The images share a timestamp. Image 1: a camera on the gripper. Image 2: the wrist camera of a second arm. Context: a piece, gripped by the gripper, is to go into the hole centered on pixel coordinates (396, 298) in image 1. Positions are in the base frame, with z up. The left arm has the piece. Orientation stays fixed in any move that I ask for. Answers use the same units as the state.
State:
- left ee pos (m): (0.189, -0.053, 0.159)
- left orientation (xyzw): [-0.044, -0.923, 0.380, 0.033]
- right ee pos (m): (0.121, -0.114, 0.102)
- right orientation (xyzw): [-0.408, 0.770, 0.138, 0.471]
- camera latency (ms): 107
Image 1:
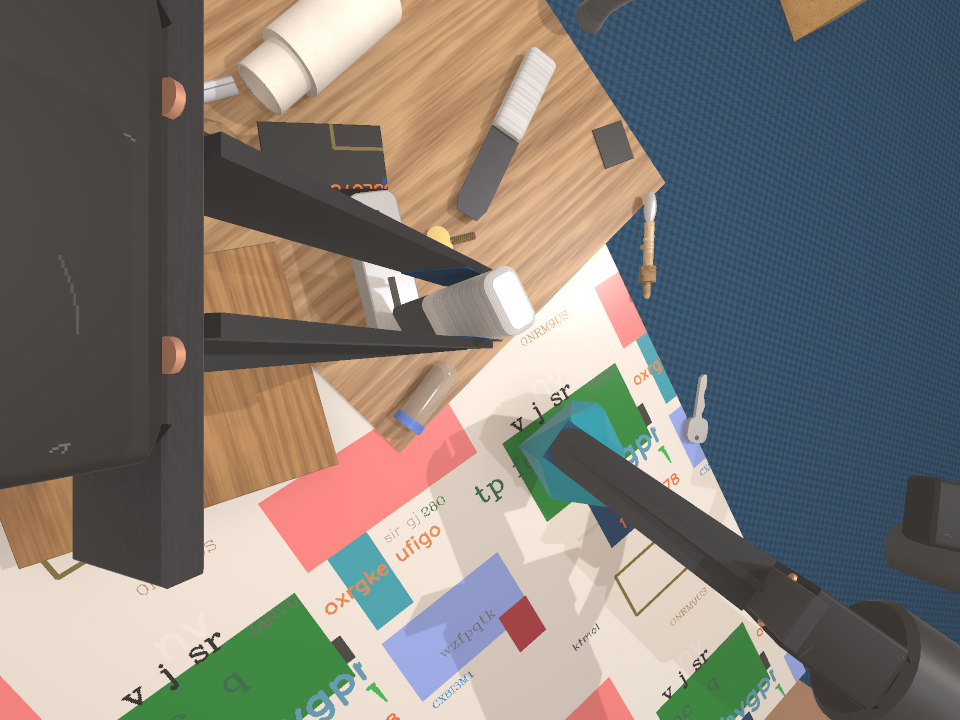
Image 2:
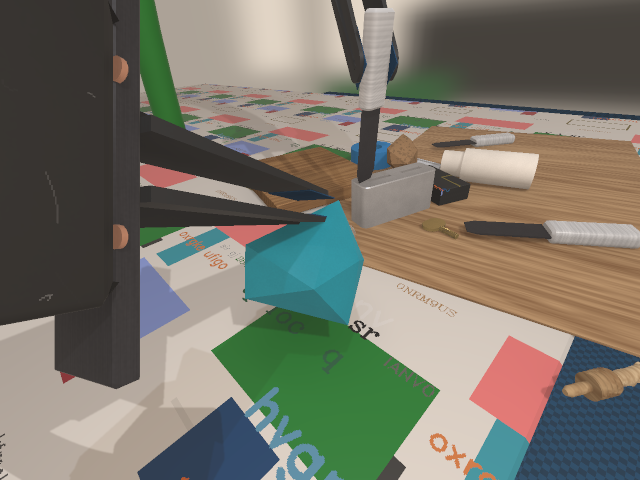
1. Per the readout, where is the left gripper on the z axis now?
0.159 m
